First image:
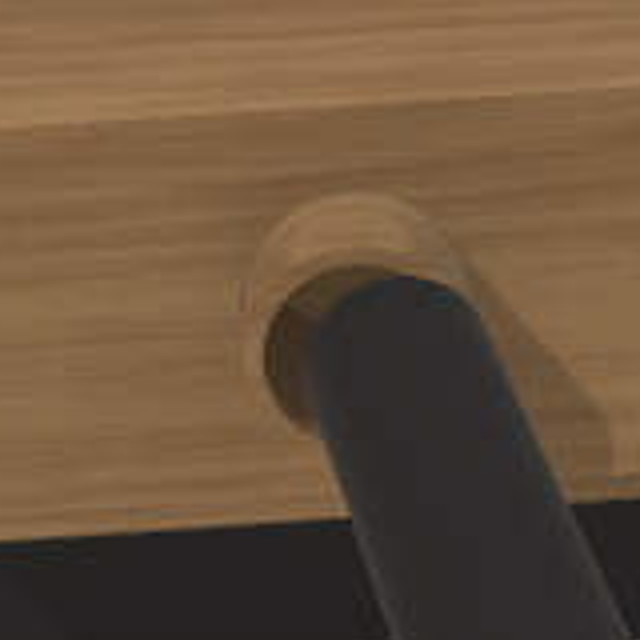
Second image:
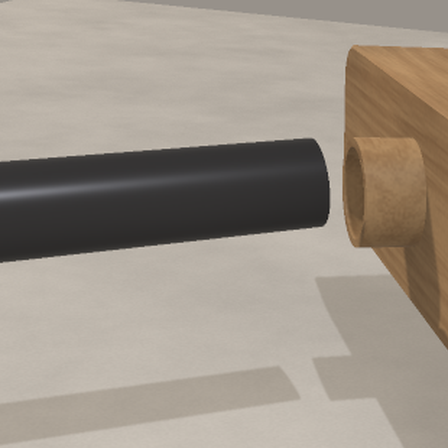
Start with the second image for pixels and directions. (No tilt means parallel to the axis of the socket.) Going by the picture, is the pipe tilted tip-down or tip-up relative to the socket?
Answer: tip-up

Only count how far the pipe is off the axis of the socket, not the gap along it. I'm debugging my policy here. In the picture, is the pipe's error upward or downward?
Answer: Upward

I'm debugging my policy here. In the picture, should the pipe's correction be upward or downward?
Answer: Downward

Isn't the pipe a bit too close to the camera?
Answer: Yes

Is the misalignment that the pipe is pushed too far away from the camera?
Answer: No

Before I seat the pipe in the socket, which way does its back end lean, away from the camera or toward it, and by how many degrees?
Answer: Toward the camera, by 7.0 degrees.

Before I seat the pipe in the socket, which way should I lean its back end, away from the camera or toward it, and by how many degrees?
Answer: Away from the camera, by 7.0 degrees.
